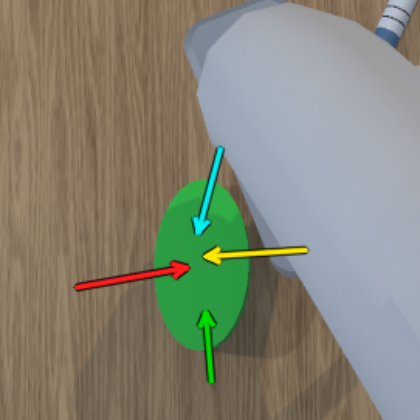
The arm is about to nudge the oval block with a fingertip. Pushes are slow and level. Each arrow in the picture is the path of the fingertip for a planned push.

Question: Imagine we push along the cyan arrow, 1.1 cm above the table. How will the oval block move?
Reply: It slides, and turns counterclockwise by about 10° (seen from above).
